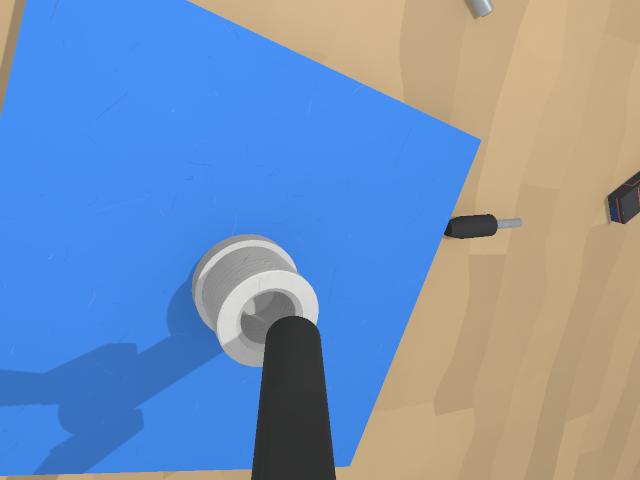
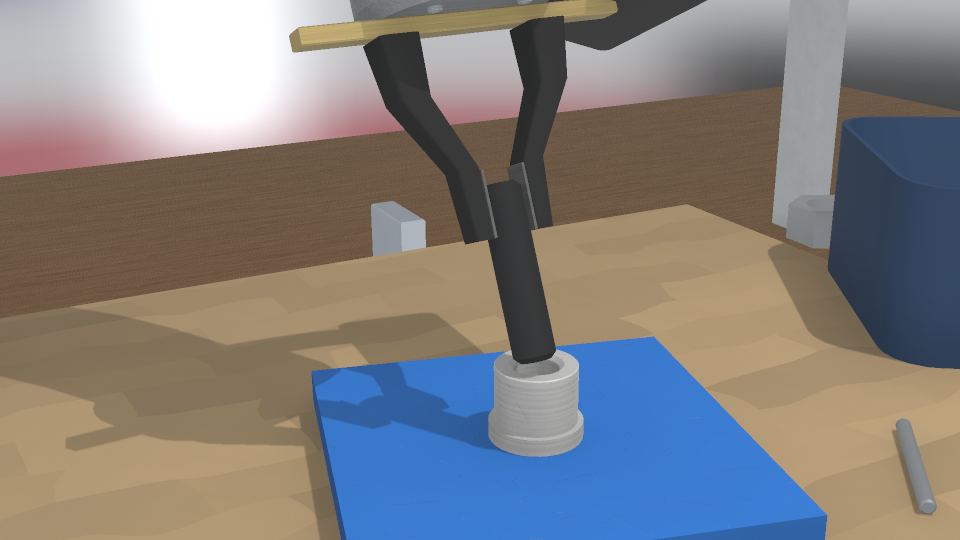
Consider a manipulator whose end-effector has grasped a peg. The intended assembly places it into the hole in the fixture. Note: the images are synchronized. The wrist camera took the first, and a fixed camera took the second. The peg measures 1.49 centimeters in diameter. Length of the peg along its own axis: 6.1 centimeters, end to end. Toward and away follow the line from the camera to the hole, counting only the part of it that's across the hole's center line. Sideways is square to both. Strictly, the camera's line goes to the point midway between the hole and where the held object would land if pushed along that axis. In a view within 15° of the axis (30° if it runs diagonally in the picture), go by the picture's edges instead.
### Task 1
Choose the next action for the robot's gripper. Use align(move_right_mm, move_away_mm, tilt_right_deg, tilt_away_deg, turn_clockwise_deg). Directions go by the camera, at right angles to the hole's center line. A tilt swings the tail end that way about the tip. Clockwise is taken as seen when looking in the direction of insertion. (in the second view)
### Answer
align(0.1, 6.4, 12, -17, 0)
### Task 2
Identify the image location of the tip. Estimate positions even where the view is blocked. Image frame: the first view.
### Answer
(293, 336)
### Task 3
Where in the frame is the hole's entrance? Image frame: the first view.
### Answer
(270, 320)
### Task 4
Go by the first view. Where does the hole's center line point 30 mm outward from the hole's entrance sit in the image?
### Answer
(314, 382)
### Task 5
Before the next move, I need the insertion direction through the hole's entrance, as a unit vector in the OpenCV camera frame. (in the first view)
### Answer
[-0.41, -0.30, 0.86]
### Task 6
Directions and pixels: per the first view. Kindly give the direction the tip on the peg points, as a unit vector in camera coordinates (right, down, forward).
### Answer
[-0.06, -0.33, 0.94]
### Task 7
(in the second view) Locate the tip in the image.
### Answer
(535, 360)
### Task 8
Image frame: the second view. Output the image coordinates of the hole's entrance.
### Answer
(536, 363)
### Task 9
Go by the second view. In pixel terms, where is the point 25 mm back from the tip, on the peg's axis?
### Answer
(520, 288)
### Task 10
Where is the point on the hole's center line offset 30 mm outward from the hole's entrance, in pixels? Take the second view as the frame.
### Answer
(537, 281)
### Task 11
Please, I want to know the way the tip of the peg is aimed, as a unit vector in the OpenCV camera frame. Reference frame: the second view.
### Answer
[0.21, 0.98, 0.03]
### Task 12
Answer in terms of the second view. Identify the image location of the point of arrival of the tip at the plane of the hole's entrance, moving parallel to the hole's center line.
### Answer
(535, 371)
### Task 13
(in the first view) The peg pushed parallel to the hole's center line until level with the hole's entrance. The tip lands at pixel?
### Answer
(288, 329)
